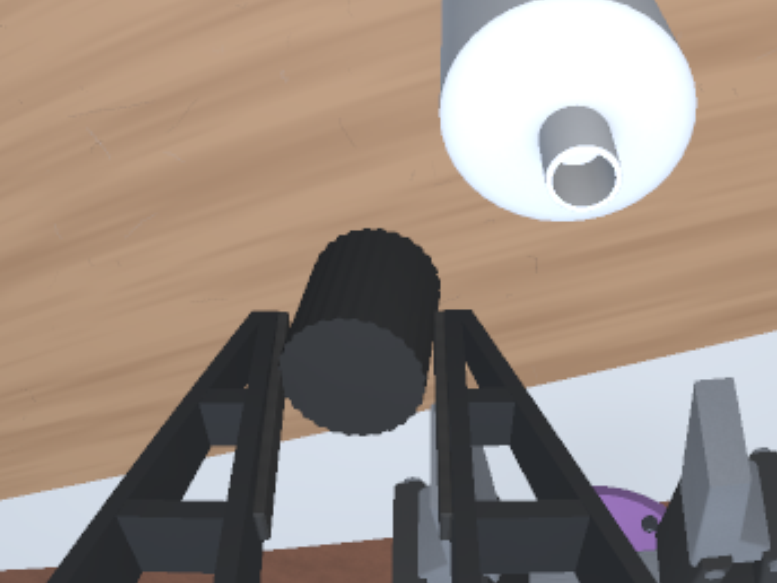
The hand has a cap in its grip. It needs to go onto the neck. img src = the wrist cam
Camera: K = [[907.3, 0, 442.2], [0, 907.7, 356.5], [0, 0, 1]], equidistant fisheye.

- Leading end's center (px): (376, 284)
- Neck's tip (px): (584, 180)
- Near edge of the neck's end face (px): (585, 146)
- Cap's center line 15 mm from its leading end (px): (357, 354)
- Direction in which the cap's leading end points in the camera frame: [0.08, -0.60, 0.80]
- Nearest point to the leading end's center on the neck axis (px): (595, 230)
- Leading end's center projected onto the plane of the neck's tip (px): (381, 231)
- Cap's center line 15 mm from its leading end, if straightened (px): (368, 366)
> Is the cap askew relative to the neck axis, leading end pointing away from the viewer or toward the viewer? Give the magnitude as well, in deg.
Away, 7°
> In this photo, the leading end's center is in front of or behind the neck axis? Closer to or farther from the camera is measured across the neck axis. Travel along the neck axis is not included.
Behind
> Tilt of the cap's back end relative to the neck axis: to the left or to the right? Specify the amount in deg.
Left, 4°
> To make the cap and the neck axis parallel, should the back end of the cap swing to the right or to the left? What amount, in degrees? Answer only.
Right, 4°
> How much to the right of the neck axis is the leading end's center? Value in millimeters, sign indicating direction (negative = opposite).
-28
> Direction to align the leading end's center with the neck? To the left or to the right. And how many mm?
Right, 28 mm
